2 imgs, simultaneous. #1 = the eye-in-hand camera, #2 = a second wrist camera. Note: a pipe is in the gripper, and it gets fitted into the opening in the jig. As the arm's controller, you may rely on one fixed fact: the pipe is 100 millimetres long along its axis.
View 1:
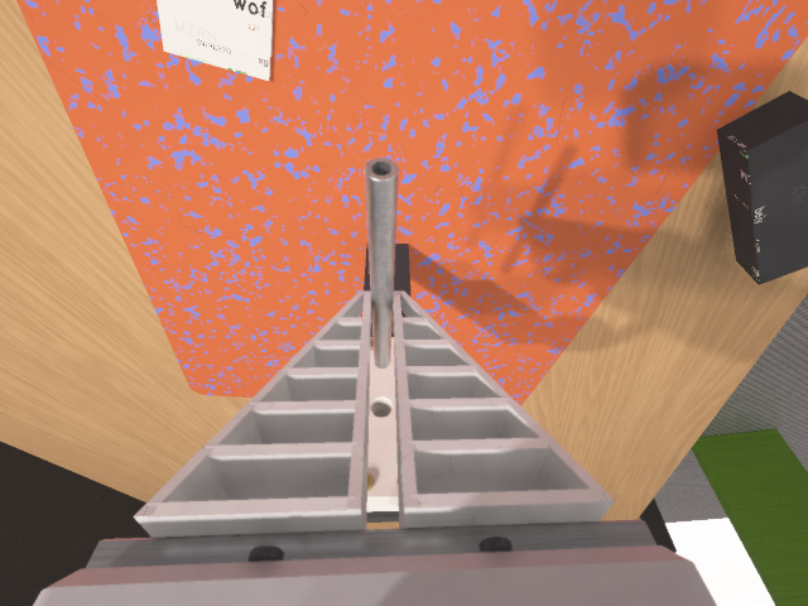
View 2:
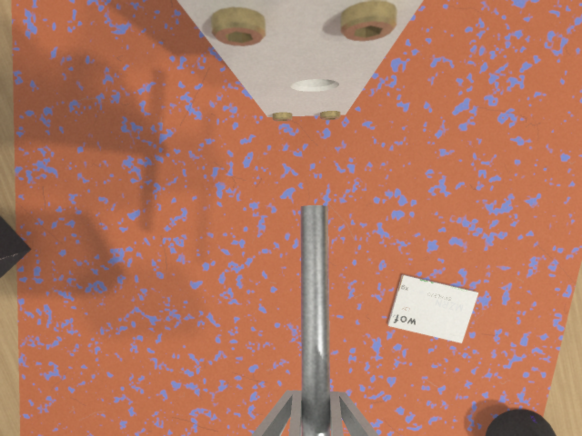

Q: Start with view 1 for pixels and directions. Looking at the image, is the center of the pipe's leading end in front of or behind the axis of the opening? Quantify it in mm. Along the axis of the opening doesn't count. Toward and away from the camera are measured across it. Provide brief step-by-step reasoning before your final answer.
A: View 1: tip at x=382, y=361, opening at x=381, y=407
View 2: tip at x=314, y=206, opening at x=314, y=85
Let g be the gap along the axis, d the offset away from view 1's camera, and s the offset to the right in view 1
s ≈ 0.4 mm
In view 1 it looks 18.6 mm out along the axis: 0.47 g + 0.88 d = 18.6
In view 2 it looks 28.1 mm out along the axis: 0.97 g + 0.23 d = 28.1
Solving: g = 27.4 mm, d = 6.5 mm
=> behind, 6.5 mm
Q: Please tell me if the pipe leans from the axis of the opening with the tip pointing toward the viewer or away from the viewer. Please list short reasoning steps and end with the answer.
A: If it were straight, the pipe would be seen about 35° from end-on
It's seen about 22° from end-on
Its tail end leans 35 - 22 = 13° toward the viewer, so its tip points away from the viewer
=> away
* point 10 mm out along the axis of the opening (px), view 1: x=381, y=396
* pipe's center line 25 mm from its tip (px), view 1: x=382, y=334
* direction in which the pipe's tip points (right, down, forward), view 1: [-0.05, 0.51, 0.86]
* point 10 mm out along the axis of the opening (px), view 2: x=315, y=132
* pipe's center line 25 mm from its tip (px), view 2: x=315, y=308
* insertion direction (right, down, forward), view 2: [-0.02, -0.99, -0.14]
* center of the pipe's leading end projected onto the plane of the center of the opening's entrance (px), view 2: x=313, y=92
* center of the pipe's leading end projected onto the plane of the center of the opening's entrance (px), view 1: x=382, y=394
